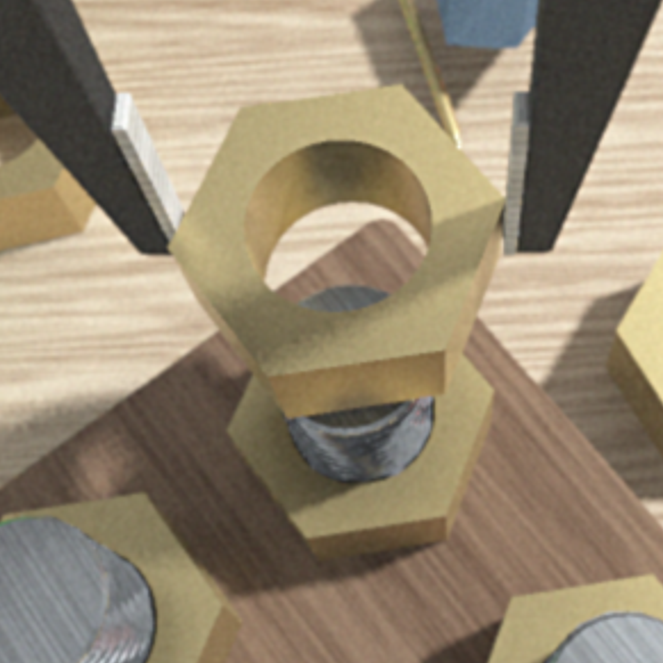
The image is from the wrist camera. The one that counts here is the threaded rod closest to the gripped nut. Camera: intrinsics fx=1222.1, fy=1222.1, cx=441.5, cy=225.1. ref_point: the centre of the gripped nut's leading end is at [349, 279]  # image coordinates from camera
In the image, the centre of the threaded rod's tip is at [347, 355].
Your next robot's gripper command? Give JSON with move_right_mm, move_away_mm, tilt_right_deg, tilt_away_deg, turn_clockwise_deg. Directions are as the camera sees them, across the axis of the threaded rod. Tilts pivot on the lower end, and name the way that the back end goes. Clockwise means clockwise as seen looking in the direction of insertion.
{"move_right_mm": -2.7, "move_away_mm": -10.1, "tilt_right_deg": 0, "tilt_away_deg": 2, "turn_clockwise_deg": 0}
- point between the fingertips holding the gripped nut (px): [347, 243]
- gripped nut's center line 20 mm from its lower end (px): [338, 224]
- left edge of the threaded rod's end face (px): [273, 372]
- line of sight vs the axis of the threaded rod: 20°
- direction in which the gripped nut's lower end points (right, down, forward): [0.01, 0.40, 0.92]
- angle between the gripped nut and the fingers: 1°
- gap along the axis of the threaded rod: 3.4 mm
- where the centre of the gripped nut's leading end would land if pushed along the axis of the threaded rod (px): [351, 288]
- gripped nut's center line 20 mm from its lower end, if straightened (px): [337, 220]
